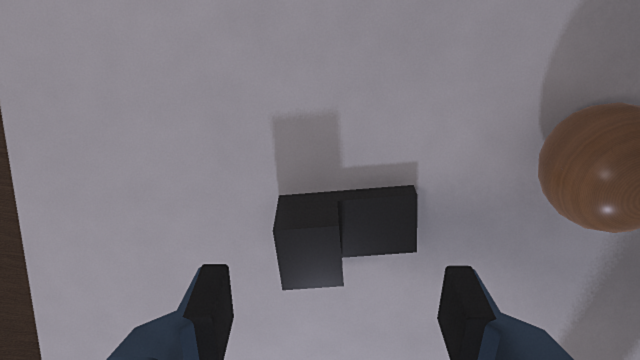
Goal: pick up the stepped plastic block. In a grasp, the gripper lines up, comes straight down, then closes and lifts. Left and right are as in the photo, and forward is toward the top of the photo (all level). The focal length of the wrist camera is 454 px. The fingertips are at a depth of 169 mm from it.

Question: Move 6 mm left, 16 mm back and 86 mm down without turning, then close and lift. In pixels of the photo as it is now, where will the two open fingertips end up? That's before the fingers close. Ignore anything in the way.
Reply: (250, 211) and (390, 212)

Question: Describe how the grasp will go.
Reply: It's held firmly, and lifts cleanly.

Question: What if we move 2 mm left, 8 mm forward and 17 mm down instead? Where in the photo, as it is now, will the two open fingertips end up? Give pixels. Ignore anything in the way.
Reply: (233, 248) and (428, 249)

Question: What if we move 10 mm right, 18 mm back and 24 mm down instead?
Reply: (267, 286) and (445, 287)
